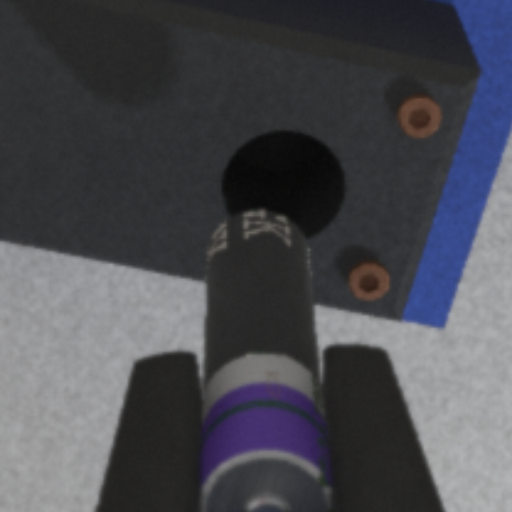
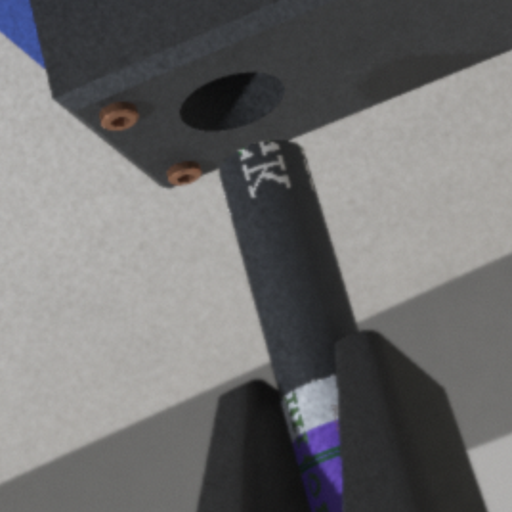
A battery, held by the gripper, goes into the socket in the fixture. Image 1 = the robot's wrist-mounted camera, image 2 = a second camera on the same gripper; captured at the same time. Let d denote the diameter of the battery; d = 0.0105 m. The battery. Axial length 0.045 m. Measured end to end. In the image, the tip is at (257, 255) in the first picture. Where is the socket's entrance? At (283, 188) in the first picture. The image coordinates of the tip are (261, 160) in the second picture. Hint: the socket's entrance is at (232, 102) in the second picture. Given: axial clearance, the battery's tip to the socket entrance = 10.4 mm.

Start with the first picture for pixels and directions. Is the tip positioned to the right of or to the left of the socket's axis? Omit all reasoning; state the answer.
left
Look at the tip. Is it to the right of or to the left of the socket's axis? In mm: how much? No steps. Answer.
3.1 mm left
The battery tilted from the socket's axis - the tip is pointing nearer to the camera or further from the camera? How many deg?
0.0 deg
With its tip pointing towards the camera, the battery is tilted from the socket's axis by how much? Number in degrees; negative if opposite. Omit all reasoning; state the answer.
0.0
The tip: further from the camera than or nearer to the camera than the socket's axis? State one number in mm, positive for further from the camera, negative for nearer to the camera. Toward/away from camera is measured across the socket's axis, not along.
2.6
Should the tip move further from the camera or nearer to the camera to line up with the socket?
nearer
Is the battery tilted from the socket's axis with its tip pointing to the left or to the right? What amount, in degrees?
0.0 deg
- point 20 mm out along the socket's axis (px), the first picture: (289, 273)
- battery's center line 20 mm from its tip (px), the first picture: (261, 353)
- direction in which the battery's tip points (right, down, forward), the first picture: [0.00, -0.47, 0.88]
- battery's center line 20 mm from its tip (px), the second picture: (306, 315)
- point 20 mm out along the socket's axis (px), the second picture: (274, 248)
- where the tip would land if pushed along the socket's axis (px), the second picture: (239, 84)
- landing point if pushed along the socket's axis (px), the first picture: (256, 211)
